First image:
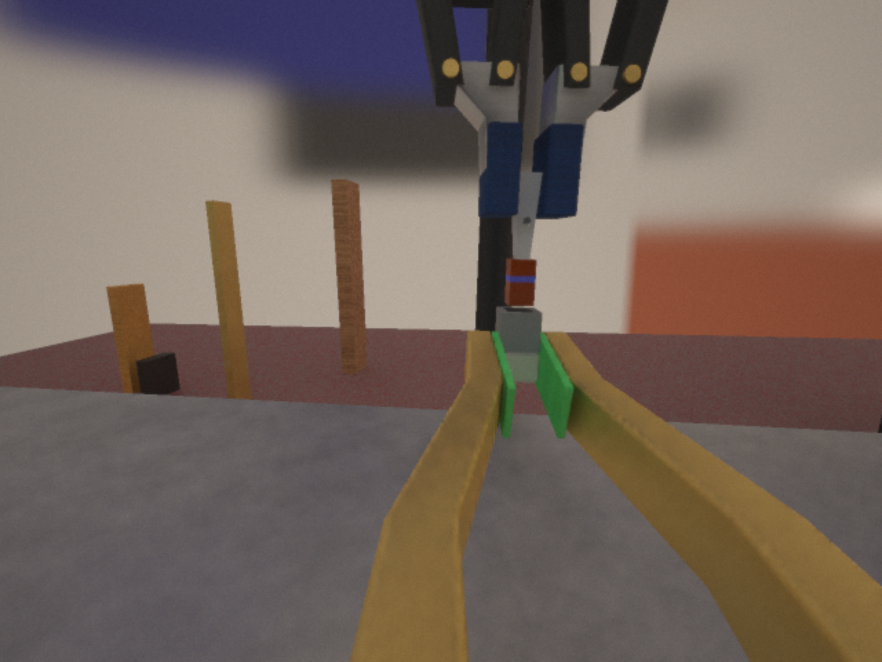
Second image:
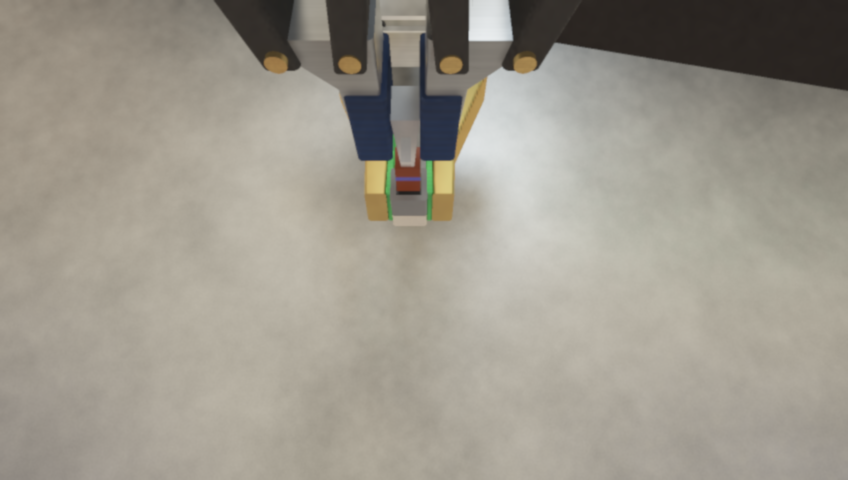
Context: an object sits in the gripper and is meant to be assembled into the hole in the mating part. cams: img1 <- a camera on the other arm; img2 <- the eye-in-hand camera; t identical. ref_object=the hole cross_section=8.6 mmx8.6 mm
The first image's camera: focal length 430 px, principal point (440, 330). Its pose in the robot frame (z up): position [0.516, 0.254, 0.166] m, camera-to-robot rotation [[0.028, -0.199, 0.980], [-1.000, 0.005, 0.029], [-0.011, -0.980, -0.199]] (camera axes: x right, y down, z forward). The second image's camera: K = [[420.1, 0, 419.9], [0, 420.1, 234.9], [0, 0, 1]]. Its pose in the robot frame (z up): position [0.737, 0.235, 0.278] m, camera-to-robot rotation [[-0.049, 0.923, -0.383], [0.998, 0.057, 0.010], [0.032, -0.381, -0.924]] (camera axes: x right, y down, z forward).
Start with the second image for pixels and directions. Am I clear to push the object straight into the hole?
Yes. It's lined up and straight, so guide it straight in.

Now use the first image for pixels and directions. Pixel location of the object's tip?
(518, 304)

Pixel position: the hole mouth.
(518, 309)

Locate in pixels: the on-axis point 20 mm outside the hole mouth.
(522, 250)

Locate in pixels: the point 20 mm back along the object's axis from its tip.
(522, 244)

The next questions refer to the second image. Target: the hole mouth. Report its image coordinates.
(408, 183)

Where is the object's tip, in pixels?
(408, 181)

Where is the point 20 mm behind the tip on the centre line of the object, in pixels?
(407, 149)

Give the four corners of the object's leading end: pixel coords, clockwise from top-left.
(397, 171), (419, 172), (419, 191), (397, 191)

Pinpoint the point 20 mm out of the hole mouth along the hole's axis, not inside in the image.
(407, 153)

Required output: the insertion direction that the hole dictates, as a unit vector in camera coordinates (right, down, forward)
[0.00, 0.38, 0.92]

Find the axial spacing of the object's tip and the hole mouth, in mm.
2

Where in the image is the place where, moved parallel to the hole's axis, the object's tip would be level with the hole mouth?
(408, 183)

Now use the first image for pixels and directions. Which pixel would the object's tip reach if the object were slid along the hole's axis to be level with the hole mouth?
(518, 309)

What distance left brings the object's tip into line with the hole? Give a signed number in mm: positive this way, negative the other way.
0
